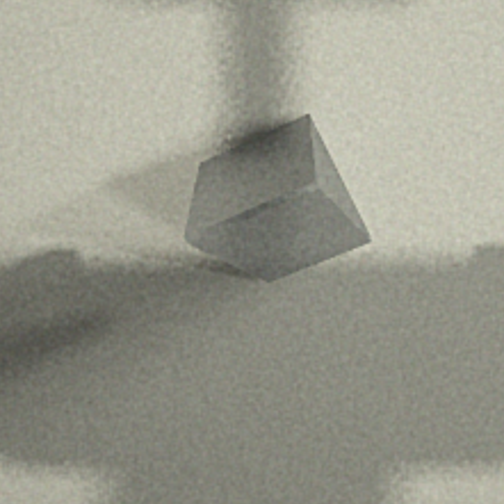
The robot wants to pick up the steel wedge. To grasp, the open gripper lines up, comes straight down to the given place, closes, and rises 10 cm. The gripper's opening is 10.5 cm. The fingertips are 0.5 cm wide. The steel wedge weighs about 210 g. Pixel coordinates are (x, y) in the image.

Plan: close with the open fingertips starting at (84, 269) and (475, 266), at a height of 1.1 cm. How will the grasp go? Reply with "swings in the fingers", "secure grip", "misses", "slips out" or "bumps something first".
slips out
